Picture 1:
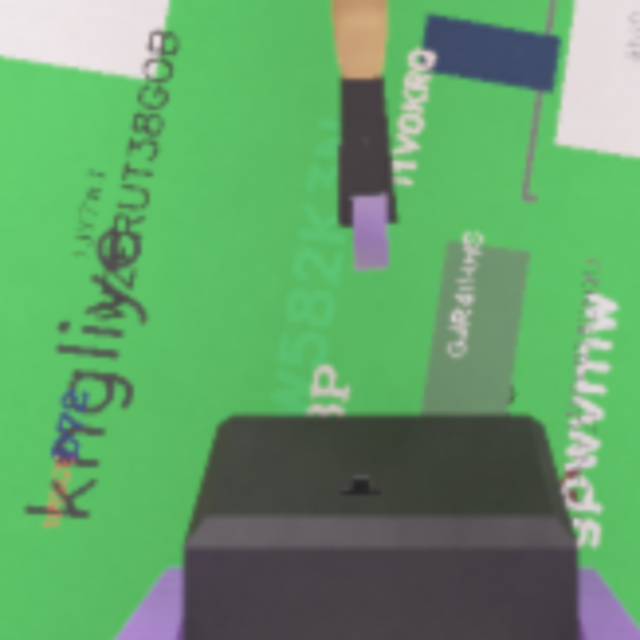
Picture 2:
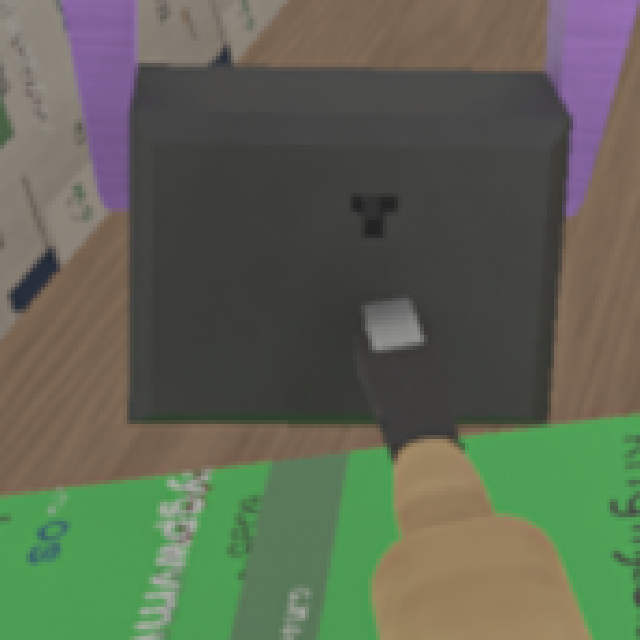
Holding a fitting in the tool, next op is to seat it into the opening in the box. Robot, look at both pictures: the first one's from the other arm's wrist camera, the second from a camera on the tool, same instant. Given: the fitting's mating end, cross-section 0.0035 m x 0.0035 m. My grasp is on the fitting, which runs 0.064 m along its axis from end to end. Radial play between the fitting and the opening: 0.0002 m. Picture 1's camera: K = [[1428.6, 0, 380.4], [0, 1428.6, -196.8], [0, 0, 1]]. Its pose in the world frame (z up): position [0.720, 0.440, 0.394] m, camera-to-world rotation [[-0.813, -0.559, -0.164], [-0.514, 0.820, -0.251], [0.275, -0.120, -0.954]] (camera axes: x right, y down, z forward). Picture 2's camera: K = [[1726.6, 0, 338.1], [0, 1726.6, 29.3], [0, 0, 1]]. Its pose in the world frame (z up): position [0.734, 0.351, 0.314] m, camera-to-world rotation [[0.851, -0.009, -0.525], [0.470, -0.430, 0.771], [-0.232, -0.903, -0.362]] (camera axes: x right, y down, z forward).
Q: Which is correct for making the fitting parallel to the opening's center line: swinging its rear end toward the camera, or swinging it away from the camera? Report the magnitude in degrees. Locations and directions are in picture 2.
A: 1° toward

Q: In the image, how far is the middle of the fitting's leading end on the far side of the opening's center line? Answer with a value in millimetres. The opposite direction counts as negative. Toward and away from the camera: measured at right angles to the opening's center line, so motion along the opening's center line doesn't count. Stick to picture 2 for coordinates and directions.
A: -1.1

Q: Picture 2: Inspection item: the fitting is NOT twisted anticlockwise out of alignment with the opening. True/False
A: False

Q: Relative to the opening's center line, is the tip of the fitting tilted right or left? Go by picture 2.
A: Left

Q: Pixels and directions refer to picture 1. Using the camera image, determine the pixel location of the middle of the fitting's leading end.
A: x=369, y=264

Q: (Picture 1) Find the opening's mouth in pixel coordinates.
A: x=360, y=485

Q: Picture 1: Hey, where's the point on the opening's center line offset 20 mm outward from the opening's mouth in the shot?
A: x=361, y=290

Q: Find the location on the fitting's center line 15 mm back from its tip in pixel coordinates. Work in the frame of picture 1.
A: x=363, y=119

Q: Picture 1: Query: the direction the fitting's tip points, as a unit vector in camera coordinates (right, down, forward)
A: [0.04, 1.00, -0.04]

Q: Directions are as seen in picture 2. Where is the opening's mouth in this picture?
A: x=374, y=217

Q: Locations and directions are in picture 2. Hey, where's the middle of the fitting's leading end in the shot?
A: x=388, y=322

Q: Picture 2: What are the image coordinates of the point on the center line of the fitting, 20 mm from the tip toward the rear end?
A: x=428, y=460

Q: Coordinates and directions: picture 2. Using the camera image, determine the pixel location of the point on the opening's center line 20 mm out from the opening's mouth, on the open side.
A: x=395, y=316

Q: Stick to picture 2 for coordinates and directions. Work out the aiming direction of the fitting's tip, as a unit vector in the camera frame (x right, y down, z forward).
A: [-0.10, -0.27, 0.96]

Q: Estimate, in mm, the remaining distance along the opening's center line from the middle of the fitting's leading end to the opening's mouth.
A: 23.0 mm

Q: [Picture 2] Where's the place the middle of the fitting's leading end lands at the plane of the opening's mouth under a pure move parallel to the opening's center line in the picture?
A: x=365, y=207

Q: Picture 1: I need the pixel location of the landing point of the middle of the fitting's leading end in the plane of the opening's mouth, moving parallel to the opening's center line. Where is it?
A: x=369, y=489
